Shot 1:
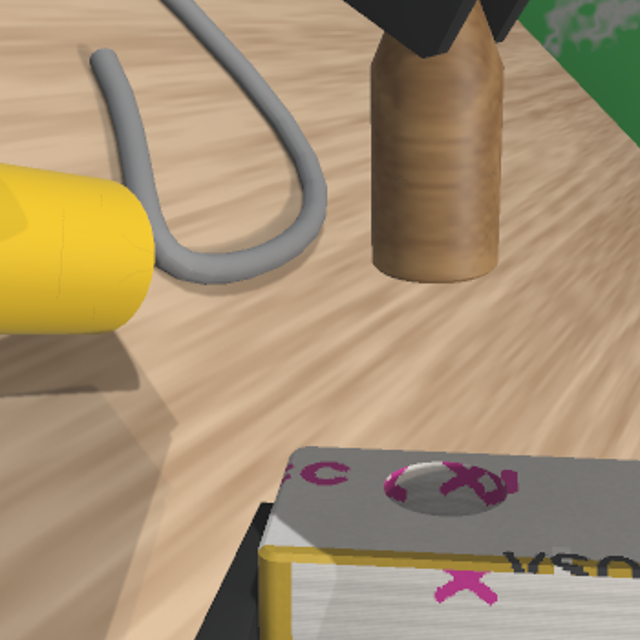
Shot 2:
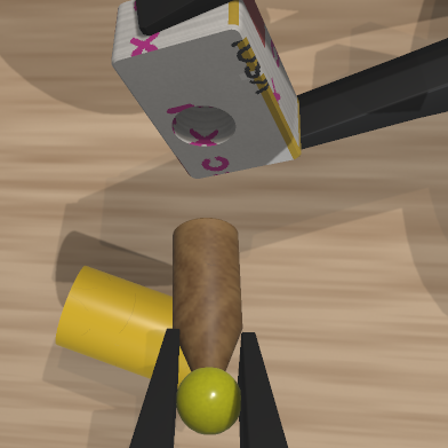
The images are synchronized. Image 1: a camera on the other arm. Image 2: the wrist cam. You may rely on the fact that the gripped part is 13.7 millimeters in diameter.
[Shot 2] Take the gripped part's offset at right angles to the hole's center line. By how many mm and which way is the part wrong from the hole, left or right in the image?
1.3 mm right
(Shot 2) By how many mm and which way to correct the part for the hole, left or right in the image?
1.3 mm left
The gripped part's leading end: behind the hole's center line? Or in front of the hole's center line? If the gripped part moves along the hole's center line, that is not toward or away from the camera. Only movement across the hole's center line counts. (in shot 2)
Behind
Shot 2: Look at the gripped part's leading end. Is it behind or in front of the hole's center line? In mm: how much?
Behind, 1.8 mm
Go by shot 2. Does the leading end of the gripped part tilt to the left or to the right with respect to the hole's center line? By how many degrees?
Left, 2.9°
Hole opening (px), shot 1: (445, 487)
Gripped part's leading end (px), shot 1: (434, 264)
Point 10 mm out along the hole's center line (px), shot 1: (448, 408)
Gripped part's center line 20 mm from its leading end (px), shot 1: (437, 80)
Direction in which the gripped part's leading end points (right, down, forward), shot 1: [0.00, 0.93, 0.36]
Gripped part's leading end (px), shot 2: (205, 233)
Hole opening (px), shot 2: (203, 126)
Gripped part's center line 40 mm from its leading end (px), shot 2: (209, 422)
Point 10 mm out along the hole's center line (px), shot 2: (202, 162)
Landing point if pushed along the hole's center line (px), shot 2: (209, 131)
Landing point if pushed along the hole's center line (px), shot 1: (427, 489)
